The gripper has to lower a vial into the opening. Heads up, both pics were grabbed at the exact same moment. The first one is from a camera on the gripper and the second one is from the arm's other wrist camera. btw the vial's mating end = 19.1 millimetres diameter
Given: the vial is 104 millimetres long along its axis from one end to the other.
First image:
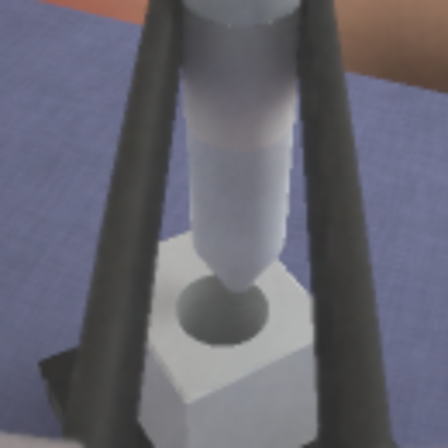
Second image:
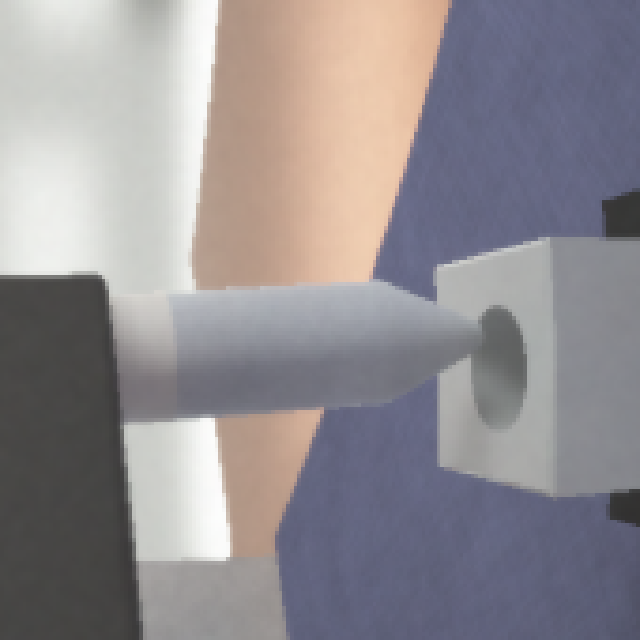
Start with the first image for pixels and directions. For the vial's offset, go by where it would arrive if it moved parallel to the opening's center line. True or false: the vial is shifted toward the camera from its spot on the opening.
False
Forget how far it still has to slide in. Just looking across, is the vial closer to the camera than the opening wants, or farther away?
farther away
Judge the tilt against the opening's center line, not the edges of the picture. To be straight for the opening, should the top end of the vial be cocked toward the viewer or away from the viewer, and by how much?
Away from the viewer, 3°
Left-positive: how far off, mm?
-3.1 mm
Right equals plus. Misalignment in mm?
3.1 mm
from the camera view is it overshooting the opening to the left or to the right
to the right
